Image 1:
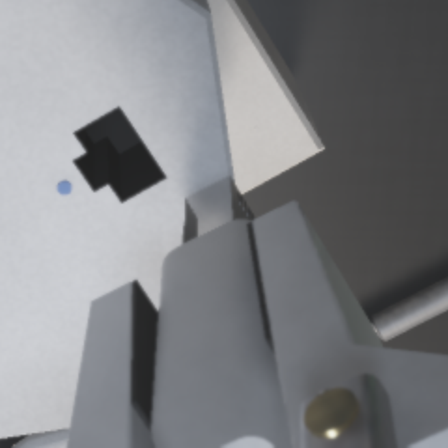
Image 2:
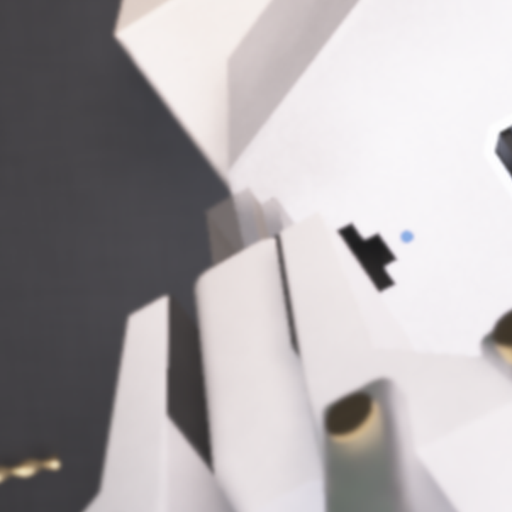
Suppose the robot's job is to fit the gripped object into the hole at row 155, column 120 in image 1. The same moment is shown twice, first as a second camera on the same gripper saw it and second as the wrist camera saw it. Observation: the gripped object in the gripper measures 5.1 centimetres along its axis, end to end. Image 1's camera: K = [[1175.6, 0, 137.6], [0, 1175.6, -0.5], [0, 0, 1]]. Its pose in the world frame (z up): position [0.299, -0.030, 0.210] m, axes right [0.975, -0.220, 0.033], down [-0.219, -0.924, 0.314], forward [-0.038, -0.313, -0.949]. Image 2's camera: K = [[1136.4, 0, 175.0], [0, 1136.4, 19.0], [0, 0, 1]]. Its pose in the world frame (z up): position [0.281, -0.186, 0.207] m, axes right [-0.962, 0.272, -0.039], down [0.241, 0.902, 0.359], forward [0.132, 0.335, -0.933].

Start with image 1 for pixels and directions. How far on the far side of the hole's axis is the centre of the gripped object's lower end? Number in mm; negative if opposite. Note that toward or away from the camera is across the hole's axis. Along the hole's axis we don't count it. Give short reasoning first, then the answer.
Image 1: leading end at (229, 221), hole at (120, 155)
Image 2: leading end at (250, 228), hole at (352, 265)
Let g be the gap along the axis, d the offset away from image 1's camera, and s the offset to the right in image 1
s ≈ 12.8 mm
In image 1 it looks 9.1 mm out along the axis: 0.44 g + 0.9 d - 0.09 s = 9.1
In image 2 it looks -6.8 mm out along the axis: 0.55 g - 0.83 d - 0.03 s = -6.8
Solving: g = 3.2 mm, d = 9.8 mm
Final answer: 9.8

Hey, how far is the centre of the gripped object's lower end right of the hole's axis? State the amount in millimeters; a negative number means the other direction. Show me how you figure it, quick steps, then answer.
Leading end at (229, 221), hole at (120, 155)
Gap along the axis ≈ 3.1 mm
Pushed straight in, it lands at (226, 209)
Its miss has a component of 98.0 px right
Scale that way ≈ 7.64 px/mm
Offset = 98.0 / 7.64 = 12.8 mm
Final answer: 12.8

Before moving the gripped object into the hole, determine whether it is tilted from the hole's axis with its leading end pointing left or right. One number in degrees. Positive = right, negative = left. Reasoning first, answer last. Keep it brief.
Leading end at (229, 221)
30 mm back along its center line: (235, 355)
If it were straight, that would be at (259, 361)
The difference has a component of 23.1 px left
At about 9.5 px/mm, that's 23.1 / 9.5 = 2.4 mm
Its tail end leans asin(2.4 / 30) = 5° that way, so its leading end points right
Final answer: 5

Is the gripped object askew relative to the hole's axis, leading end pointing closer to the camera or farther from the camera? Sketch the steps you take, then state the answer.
Leading end at (229, 221)
30 mm back along its center line: (235, 355)
If it were straight, that would be at (259, 361)
The difference has a component of 8.3 px closer to the camera
At about 8.07 px/mm, that's 8.3 / 8.07 = 1.0 mm
Its tail end leans asin(1.0 / 30) = 2° that way, so its leading end points farther from the camera
Final answer: farther
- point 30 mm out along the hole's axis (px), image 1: (125, 280)
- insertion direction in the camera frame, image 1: [-0.03, -0.31, 0.95]
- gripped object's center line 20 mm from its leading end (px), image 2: (268, 321)
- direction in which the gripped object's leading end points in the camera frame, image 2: [-0.05, -0.38, 0.93]
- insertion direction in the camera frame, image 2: [0.04, -0.36, 0.93]
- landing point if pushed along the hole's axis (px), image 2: (249, 216)
